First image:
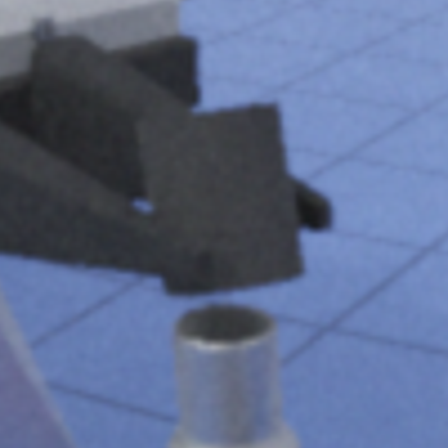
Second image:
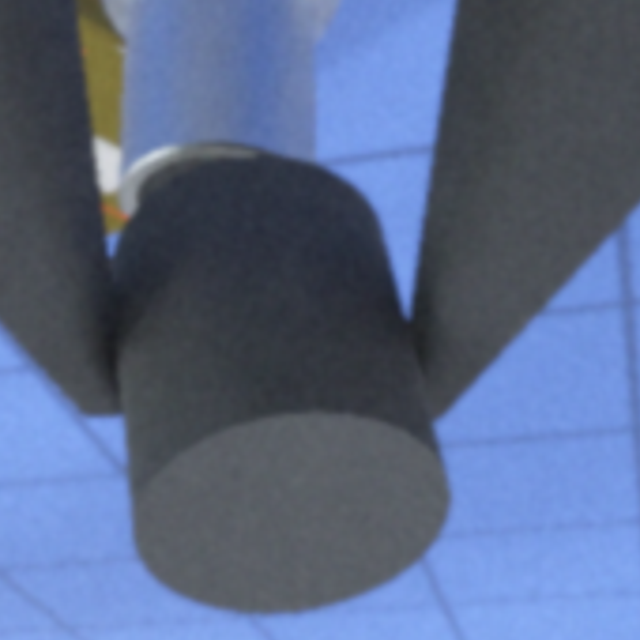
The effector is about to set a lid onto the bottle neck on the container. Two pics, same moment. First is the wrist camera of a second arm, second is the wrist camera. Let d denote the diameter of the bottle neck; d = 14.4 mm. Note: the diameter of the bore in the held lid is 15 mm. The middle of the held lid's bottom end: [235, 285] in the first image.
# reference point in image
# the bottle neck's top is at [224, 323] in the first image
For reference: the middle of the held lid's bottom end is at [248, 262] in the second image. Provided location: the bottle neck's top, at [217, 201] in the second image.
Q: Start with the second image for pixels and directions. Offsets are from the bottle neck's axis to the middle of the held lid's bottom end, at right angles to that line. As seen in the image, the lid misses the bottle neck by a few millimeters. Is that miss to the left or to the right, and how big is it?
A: To the right, 2 mm
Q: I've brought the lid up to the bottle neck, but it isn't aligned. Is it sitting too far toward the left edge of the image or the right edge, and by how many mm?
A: The right edge, 2 mm
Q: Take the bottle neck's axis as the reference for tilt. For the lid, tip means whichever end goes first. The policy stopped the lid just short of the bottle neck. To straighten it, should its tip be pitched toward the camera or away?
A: Its tip should be pitched toward the camera.
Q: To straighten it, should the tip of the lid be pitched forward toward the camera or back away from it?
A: The tip should be pitched forward toward the camera.
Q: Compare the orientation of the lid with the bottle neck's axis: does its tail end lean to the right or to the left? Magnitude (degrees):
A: 7° right
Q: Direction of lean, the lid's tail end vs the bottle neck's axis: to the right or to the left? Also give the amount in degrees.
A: 7° right
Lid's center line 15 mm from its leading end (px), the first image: [217, 174]
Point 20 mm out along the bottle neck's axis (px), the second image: [211, 454]
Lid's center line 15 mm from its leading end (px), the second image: [274, 417]
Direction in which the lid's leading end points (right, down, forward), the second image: [-0.10, -0.74, 0.67]
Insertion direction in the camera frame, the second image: [0.02, -0.91, 0.41]
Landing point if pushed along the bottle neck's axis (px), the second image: [249, 202]
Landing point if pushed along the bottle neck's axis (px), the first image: [237, 318]
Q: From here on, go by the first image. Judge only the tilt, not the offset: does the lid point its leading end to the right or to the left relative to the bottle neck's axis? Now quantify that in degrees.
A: 6° right
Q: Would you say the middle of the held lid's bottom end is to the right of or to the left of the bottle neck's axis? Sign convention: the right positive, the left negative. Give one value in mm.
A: 2
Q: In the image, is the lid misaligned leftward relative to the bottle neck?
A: No
